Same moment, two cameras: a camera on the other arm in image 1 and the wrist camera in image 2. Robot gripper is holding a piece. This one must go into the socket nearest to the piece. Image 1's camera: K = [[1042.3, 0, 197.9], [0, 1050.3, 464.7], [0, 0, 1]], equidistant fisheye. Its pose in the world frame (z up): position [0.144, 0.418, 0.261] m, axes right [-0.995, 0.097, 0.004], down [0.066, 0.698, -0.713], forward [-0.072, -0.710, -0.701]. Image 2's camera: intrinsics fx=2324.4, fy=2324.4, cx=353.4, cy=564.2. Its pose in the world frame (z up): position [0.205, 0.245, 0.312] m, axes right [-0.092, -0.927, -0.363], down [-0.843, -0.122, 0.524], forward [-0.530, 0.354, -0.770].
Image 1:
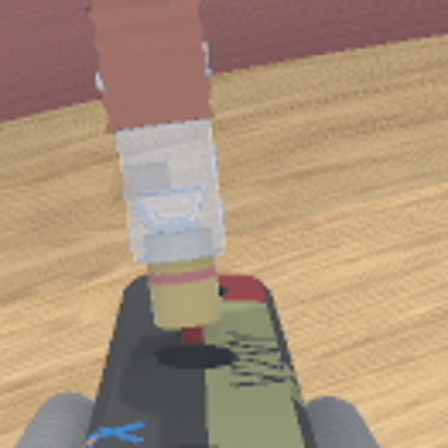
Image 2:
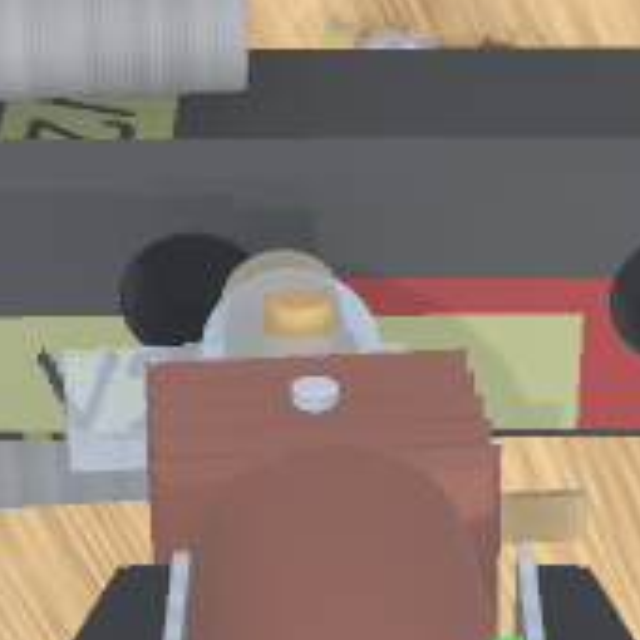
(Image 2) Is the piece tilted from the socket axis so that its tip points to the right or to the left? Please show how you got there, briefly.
Tip at (282, 308)
30 mm back along its center line: (314, 488)
If it were straight, that would be at (269, 552)
The difference has a component of 38.1 px to the right
At about 16.99 px/mm, that's 38.1 / 16.99 = 2.2 mm
Its tail end leans asin(2.2 / 30) = 4° that way, so its tip points to the left
=> left
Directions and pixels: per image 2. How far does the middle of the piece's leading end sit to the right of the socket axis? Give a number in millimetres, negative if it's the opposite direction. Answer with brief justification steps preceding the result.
Tip at (282, 308), socket at (195, 300)
Gap along the axis ≈ 2.7 mm
Pushed straight in, it lands at (283, 289)
Its miss has a component of 86.0 px to the right
Scale that way ≈ 14.12 px/mm
Offset = 86.0 / 14.12 = 6.1 mm
=> 6.1
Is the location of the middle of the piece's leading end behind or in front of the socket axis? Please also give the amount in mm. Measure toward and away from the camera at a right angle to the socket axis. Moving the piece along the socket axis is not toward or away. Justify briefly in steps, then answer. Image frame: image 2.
Image 2: tip at (282, 308), socket at (195, 300)
Image 1: tip at (188, 321), socket at (194, 355)
Let g be the gap along the axis, d the offset away from image 2's camera, and s the offset to the right in image 2
s ≈ 6.1 mm
In image 2 it looks -0.2 mm out along the axis: 0.48 g + 0.88 d - 0.03 s = -0.2
In image 1 it looks 4.4 mm out along the axis: 0.95 g - 0.03 d + 0.3 s = 4.4
Solving: g = 2.7 mm, d = -1.5 mm
=> 1.5 mm in front
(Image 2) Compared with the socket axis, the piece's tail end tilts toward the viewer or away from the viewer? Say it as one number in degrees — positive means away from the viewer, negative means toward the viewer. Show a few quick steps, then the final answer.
If it were straight, the piece would be seen about 29° from end-on
It's seen about 21° from end-on
Its tail end leans 29 - 21 = 8° toward the viewer, so its tip points away from the viewer
=> -8
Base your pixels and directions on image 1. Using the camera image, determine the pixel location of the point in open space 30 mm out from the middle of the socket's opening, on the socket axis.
(198, 113)
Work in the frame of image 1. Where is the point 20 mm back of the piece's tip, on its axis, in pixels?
(168, 168)
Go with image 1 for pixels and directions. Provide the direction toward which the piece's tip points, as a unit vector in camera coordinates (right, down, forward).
[0.13, 0.94, 0.31]
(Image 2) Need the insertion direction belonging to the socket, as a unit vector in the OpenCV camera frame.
[0.00, -0.57, 0.82]
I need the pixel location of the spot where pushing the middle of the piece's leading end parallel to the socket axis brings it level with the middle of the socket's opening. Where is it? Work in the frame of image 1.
(188, 341)
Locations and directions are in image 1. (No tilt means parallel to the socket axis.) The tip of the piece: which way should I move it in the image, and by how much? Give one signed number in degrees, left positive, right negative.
8°
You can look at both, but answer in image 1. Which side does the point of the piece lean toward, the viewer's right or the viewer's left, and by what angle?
The viewer's right, 8°
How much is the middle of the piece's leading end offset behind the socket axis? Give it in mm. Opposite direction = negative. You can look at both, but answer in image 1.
6.2
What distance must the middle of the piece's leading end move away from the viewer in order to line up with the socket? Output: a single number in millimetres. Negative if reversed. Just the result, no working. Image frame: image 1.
-6.2
